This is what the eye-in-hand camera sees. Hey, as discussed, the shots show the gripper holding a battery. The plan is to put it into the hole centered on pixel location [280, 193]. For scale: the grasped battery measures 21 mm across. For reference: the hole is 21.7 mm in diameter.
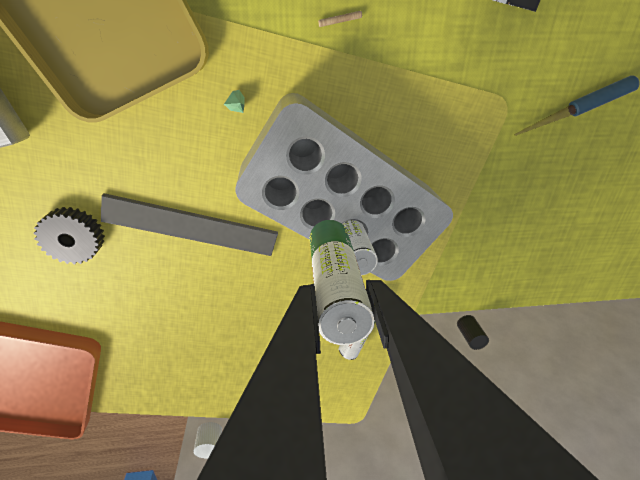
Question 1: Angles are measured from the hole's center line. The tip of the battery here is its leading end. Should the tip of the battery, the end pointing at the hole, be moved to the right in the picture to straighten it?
No
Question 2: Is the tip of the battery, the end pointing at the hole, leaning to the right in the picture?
Yes
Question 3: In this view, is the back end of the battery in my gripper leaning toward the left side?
Yes
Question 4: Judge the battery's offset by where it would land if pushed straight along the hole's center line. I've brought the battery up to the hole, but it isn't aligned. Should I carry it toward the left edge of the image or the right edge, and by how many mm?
The left edge, 24.8 mm
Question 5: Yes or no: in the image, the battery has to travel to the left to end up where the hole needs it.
Yes
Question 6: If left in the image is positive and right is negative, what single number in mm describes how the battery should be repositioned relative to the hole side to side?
+24.8 mm
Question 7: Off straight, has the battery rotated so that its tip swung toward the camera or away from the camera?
Away from the camera
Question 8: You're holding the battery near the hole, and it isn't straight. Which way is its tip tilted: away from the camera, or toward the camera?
away
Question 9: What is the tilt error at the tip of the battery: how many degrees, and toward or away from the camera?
3° away from the camera
